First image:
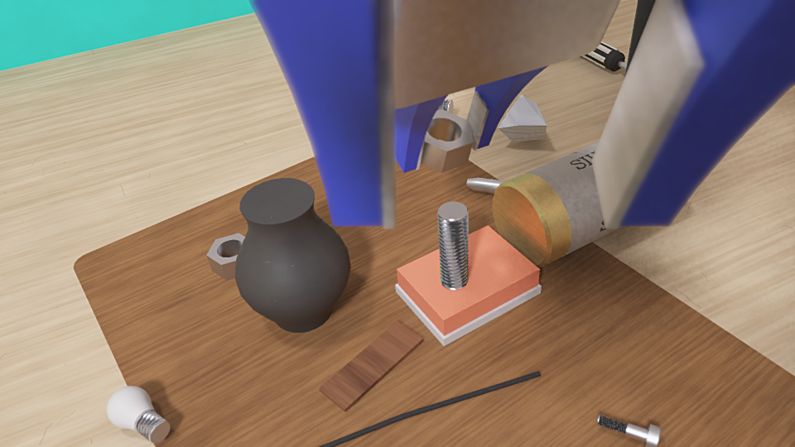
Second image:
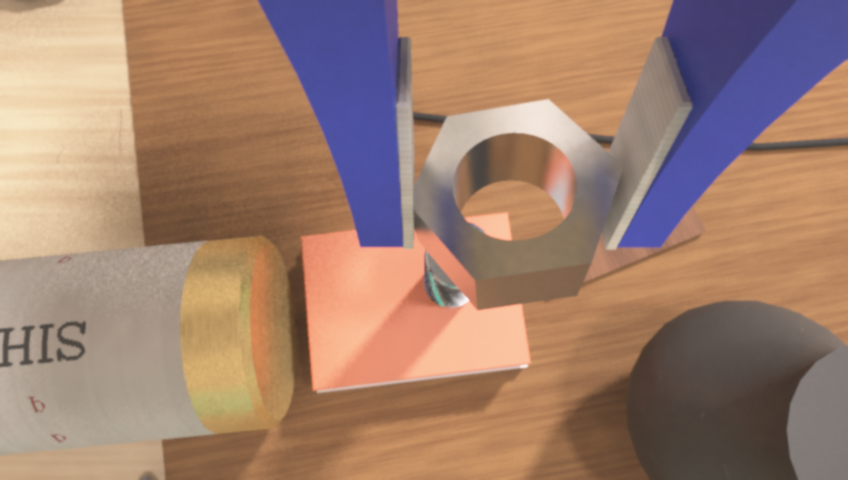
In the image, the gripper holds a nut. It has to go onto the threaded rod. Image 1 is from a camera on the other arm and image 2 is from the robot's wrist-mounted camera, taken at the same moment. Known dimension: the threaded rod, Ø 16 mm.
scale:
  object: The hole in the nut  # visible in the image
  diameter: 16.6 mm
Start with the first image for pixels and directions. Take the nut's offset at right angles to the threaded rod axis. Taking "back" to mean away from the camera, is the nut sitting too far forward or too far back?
too far forward
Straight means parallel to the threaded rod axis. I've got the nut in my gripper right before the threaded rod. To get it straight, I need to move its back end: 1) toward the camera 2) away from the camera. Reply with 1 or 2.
2
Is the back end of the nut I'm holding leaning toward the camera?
Yes.
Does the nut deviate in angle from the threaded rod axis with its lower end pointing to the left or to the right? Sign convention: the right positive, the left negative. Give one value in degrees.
-11.2
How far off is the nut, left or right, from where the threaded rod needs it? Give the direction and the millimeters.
6.0 mm left
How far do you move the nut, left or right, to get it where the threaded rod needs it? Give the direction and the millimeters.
6.0 mm right
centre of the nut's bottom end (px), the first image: (439, 151)
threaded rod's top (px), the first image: (452, 210)
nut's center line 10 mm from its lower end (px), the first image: (442, 135)
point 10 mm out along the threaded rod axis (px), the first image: (452, 194)
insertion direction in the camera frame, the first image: [0.06, 0.77, 0.63]
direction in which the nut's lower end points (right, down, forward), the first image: [-0.13, 0.67, 0.74]
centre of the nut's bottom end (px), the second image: (511, 226)
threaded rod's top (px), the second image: (459, 254)
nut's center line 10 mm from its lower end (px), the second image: (513, 196)
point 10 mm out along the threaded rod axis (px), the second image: (463, 245)
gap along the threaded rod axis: 36.6 mm
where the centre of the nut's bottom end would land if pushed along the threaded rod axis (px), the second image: (485, 263)
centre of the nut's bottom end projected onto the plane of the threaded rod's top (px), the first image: (441, 211)
